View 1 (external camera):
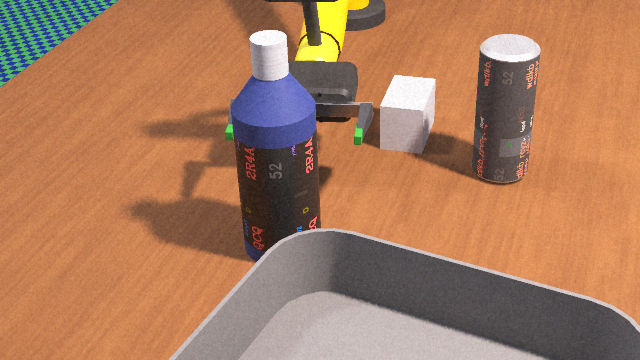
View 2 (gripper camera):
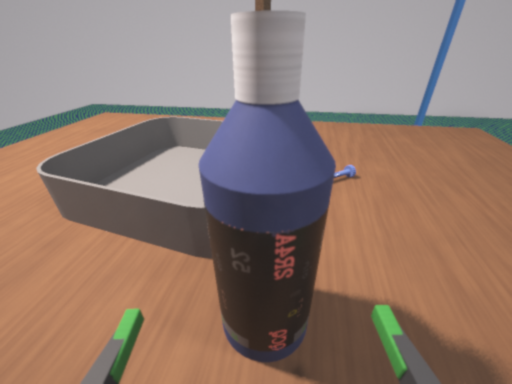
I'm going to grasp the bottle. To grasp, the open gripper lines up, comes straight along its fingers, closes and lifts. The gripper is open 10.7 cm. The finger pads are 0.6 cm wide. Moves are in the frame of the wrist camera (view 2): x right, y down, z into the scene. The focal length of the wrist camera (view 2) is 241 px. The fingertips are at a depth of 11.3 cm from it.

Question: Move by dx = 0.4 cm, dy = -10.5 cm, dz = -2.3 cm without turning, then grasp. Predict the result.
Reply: It slips out as the fingers close.
